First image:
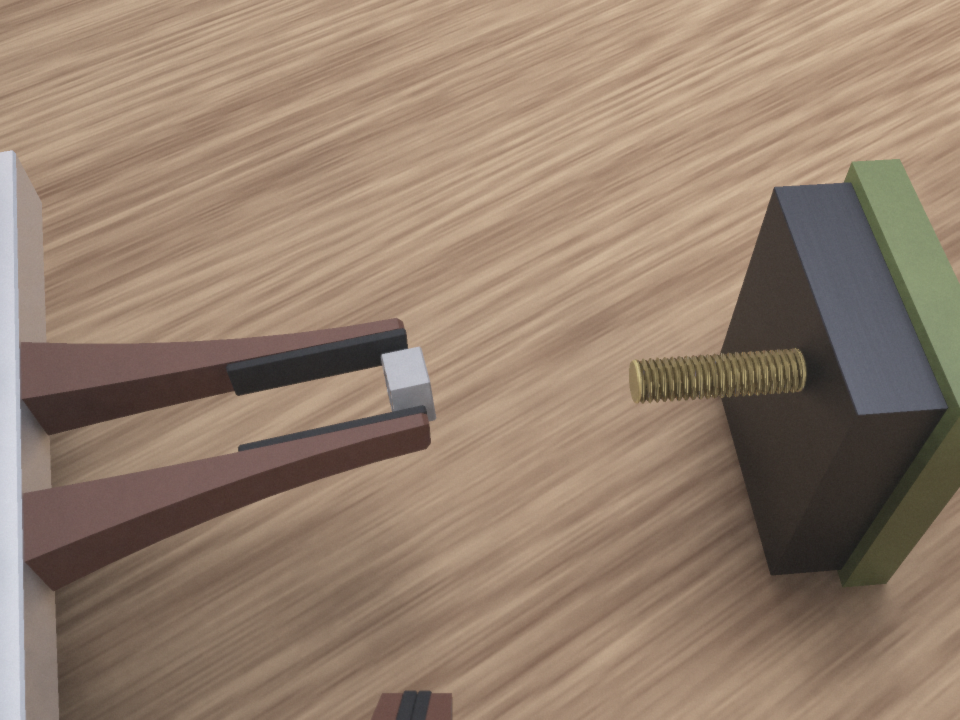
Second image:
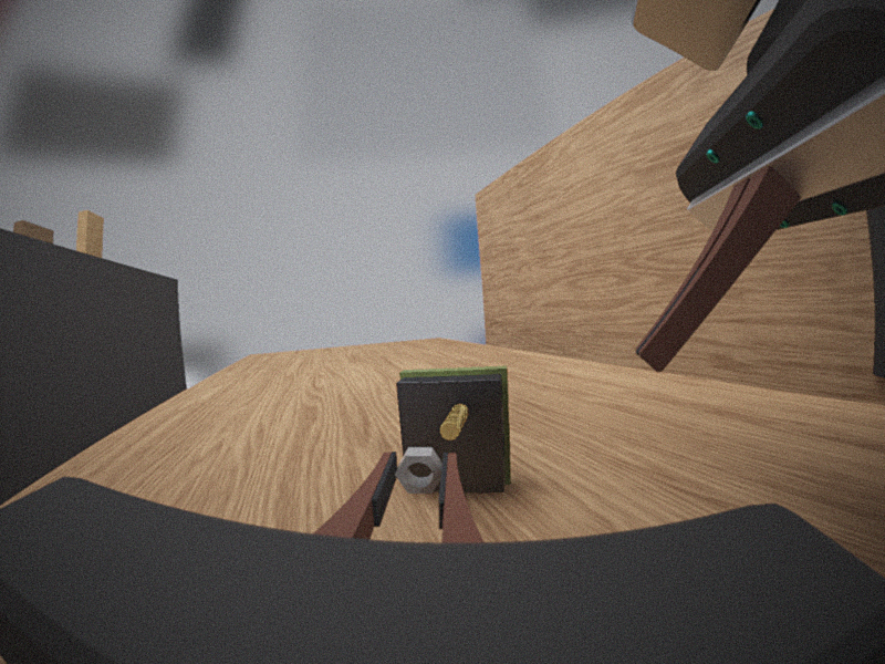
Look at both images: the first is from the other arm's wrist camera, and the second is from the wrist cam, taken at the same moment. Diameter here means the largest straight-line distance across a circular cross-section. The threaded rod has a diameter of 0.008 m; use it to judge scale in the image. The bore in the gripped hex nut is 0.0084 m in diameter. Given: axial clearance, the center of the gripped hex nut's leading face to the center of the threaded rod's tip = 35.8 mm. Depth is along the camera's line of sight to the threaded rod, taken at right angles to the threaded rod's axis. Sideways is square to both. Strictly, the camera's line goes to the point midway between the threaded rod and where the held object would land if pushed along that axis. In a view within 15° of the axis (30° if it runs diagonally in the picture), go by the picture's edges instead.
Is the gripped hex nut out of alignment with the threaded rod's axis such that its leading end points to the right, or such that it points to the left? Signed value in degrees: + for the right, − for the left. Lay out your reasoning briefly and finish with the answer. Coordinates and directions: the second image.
Leading end at (421, 465)
10 mm back along its center line: (417, 479)
If it were straight, that would be at (412, 478)
The difference has a component of 4.9 px to the right
At about 3.41 px/mm, that's 4.9 / 3.41 = 1.4 mm
Its back end leans asin(1.4 / 10) = 8° that way, so its leading end points to the left
Answer: -8
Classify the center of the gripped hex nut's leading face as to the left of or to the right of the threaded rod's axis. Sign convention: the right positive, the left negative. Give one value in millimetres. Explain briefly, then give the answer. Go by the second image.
Leading end at (421, 465), threaded rod at (449, 431)
Gap along the axis ≈ 35.8 mm
Pushed straight on, it lands at (442, 431)
Its miss has a component of 5.6 px to the left
Scale that way ≈ 2.5 px/mm
Offset = 5.6 / 2.5 = 2.2 mm
Answer: -2.2
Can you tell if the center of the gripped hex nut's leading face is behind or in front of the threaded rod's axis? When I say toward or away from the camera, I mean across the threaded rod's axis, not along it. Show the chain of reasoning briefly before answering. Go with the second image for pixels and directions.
The second image: leading end at (421, 465), threaded rod at (449, 431)
The first image: leading end at (427, 383), threaded rod at (633, 381)
Let g be the gap along the axis, d the offset away from the second image's camera, and s the offset to the right in the second image
s ≈ -2.2 mm
In the second image it looks 14.1 mm out along the axis: 0.36 g + 0.93 d + 0.02 s = 14.1
In the first image it looks 35.3 mm out along the axis: 0.98 g + 0.21 d - 0.01 s = 35.3
Solving: g = 35.7 mm, d = 1.4 mm
Answer: behind
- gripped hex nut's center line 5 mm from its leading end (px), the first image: (399, 389)
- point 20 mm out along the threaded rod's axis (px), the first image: (519, 389)
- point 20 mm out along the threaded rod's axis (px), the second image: (439, 448)
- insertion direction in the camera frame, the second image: [0.19, -0.07, 0.98]
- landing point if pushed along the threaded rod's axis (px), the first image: (630, 369)
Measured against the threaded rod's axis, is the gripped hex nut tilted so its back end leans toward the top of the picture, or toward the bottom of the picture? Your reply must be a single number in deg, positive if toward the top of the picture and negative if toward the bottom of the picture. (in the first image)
-8
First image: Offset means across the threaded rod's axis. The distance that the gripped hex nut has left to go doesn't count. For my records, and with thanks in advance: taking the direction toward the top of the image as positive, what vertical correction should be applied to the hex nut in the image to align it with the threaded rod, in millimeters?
-2.2 mm
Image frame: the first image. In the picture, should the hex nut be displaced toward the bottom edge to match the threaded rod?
Yes
